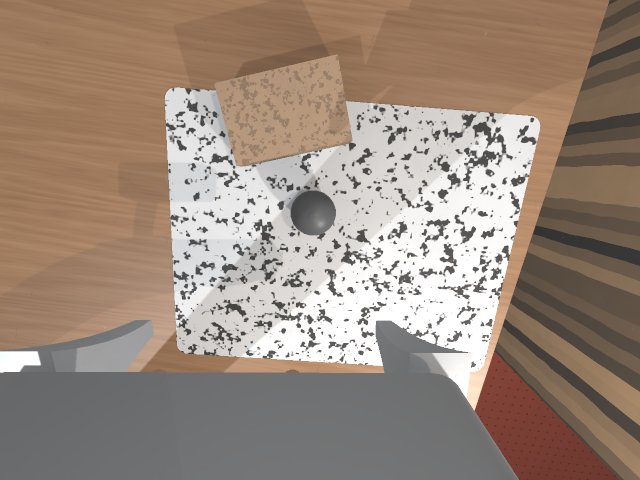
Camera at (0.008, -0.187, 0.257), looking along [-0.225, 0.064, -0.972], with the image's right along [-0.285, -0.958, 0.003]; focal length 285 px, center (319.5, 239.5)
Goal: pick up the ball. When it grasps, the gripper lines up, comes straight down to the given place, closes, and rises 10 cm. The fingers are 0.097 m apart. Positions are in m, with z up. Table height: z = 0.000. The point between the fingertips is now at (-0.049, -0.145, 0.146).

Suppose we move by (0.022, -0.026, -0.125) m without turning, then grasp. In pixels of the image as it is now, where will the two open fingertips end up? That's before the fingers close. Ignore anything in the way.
(255, 217) and (370, 218)

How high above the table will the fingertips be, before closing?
0.020 m

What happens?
It's held firmly, and lifts cleanly.
